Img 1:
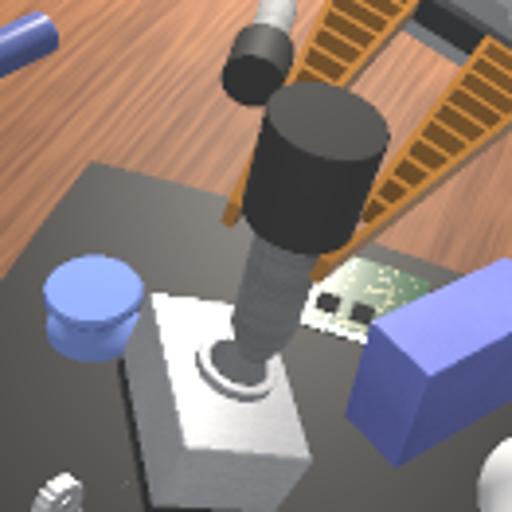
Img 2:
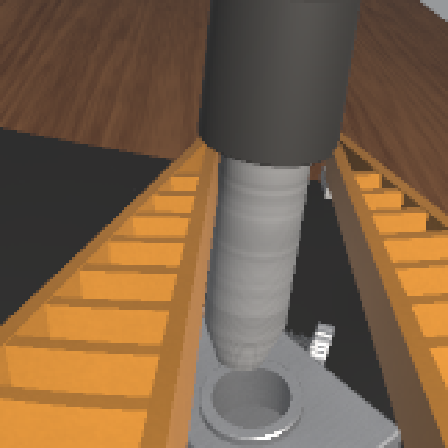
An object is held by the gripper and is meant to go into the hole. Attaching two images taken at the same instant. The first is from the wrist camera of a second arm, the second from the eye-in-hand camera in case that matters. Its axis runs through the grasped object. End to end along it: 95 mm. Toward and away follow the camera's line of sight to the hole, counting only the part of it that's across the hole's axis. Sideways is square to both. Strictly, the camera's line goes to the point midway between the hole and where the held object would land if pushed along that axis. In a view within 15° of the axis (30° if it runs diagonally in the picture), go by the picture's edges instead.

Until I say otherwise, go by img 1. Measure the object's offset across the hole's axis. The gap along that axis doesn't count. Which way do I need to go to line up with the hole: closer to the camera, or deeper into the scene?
Deeper into the scene.

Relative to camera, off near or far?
Near

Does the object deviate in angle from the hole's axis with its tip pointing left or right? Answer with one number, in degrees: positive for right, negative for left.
8

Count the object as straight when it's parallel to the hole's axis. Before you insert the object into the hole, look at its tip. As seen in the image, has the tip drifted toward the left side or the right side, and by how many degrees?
The right side, 8 degrees

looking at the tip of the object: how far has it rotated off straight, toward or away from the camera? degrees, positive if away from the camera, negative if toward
+12°

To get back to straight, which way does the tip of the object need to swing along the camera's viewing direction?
Toward the camera

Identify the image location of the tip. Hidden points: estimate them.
(255, 347)

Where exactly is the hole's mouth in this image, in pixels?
(238, 362)

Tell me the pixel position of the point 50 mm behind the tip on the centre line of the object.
(290, 240)

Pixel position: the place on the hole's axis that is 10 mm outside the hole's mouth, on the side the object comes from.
(250, 341)

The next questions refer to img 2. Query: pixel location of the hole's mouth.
(251, 396)

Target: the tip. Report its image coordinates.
(240, 355)

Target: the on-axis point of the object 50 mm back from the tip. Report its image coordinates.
(262, 182)

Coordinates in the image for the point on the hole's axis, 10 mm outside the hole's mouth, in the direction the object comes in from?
(250, 374)

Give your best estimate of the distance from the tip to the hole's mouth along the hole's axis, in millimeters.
12.6 mm

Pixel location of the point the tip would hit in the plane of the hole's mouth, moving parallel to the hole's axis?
(241, 383)

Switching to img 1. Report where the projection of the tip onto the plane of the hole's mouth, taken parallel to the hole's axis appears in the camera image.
(240, 373)

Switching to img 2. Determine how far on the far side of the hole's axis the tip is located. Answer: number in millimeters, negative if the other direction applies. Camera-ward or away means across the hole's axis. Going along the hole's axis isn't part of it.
4.3

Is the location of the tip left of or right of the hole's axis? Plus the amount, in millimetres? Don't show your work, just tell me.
left, 2.5 mm

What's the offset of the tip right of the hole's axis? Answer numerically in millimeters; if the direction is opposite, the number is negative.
-2.5

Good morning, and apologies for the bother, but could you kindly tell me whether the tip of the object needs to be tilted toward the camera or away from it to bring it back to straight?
Away

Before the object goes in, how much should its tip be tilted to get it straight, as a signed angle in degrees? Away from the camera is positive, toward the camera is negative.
+13°
